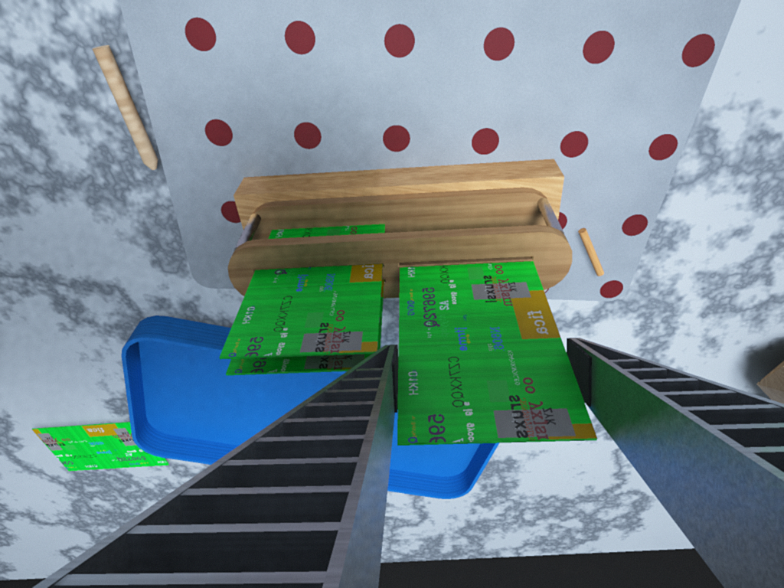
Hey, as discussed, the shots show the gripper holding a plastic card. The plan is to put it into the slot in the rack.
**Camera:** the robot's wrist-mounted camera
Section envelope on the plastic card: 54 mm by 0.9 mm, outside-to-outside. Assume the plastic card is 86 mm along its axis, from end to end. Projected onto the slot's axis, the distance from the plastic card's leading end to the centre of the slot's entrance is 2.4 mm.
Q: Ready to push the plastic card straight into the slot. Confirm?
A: Yes. It's lined up and straight, so push it straight in.

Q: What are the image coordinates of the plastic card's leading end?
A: (466, 265)

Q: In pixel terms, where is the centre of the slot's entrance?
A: (465, 261)

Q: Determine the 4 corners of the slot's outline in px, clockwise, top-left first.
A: (401, 263), (529, 257), (529, 259), (402, 266)

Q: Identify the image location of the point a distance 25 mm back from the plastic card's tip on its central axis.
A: (472, 303)

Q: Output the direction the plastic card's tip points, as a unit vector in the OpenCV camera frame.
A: [0.02, -0.61, 0.79]

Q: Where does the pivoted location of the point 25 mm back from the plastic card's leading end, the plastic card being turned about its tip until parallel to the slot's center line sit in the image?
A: (472, 303)

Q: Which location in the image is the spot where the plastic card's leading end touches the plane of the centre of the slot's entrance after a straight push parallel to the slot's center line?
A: (465, 261)

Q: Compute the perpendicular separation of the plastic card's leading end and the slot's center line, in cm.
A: 0.0
